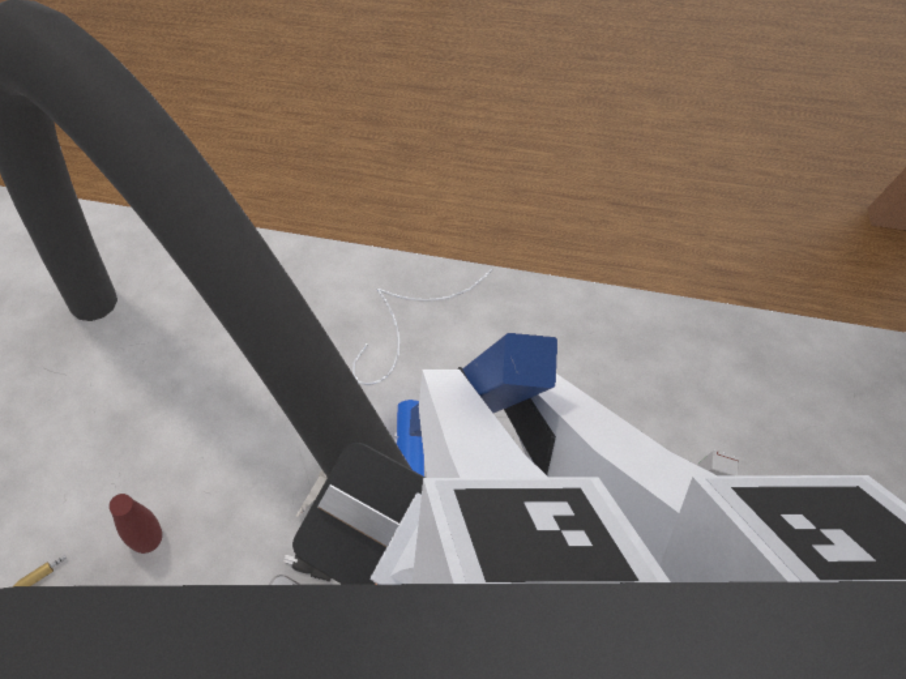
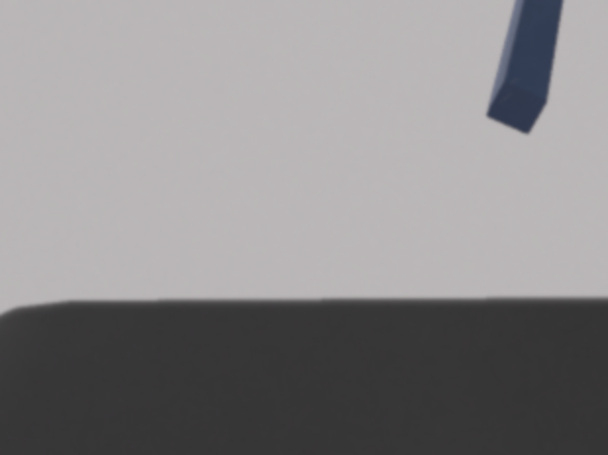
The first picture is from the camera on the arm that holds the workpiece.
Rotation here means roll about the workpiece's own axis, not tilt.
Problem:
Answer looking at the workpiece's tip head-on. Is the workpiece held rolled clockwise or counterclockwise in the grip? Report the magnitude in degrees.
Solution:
6° counterclockwise
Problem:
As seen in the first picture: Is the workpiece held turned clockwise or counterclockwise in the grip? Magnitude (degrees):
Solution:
6° clockwise
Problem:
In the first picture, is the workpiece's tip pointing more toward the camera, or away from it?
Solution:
away
